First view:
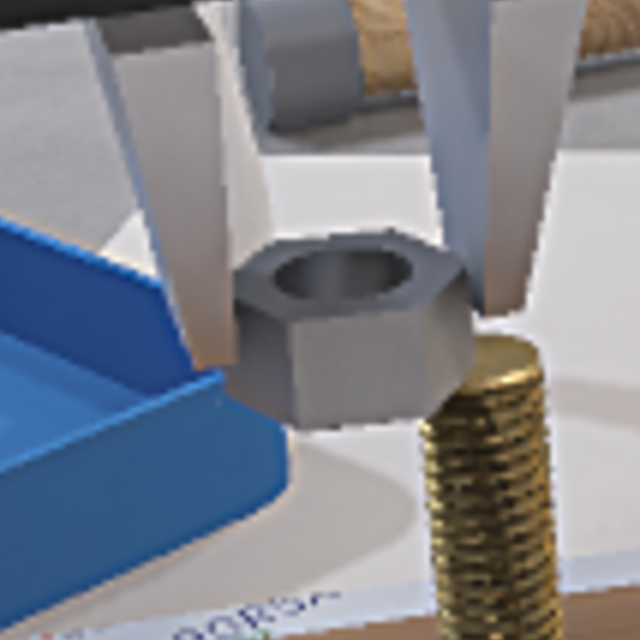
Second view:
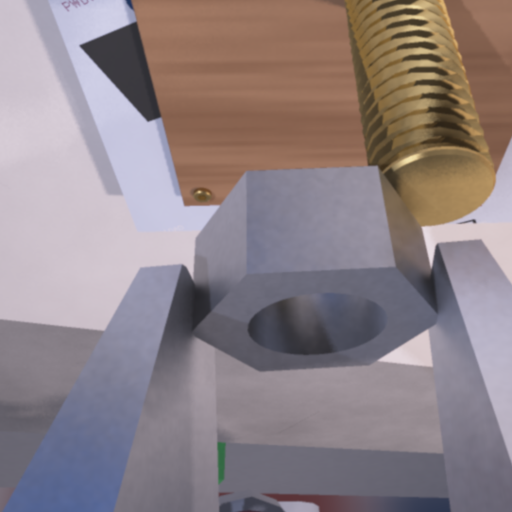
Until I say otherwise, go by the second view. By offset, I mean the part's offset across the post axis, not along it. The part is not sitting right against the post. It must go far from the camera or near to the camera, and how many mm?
Near to the camera, by 2.6 mm.
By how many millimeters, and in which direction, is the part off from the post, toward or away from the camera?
2.6 mm away from the camera
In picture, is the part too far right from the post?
No
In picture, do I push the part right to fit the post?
Yes
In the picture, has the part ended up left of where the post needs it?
Yes
